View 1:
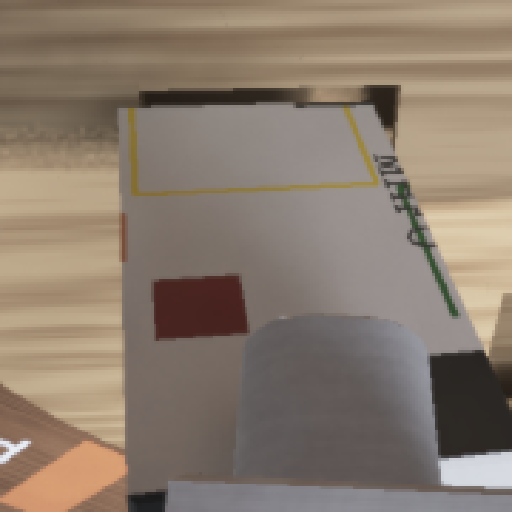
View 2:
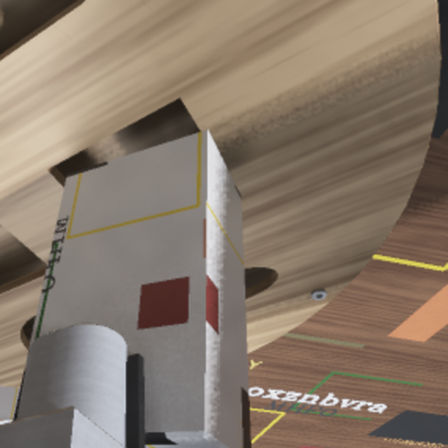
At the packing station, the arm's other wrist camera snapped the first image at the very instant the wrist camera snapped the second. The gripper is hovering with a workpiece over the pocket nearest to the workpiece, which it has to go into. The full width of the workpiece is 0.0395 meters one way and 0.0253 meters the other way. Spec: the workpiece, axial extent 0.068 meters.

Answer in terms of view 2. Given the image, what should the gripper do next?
Swing the workpiece's rear end 4 deg right and 9 deg toward the camera, pivoting on its tip. Roll it 5 deg counterclockwise, as seen from its rear end. Move the workpiece 4.8 mm left and 0.9 mm away from the camera. Then push it straight in.

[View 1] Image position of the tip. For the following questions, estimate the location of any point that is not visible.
(245, 168)

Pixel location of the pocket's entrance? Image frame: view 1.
(272, 154)

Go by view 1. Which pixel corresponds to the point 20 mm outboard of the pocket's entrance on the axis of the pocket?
(274, 238)

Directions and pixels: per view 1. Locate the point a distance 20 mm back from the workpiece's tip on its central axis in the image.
(262, 247)

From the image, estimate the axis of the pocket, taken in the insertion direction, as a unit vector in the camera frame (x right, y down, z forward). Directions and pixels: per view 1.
[-0.04, -0.69, 0.72]

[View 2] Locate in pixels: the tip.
(154, 183)

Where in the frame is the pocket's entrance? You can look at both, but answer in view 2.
(137, 172)

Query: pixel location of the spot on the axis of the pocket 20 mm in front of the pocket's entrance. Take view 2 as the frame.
(135, 222)

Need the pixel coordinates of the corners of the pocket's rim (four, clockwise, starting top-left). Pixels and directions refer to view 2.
(46, 169), (180, 97), (227, 175), (104, 230)

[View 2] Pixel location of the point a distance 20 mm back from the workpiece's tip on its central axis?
(149, 244)

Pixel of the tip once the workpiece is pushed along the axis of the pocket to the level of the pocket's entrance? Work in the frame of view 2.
(154, 169)

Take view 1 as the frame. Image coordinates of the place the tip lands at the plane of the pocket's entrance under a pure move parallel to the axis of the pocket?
(245, 146)
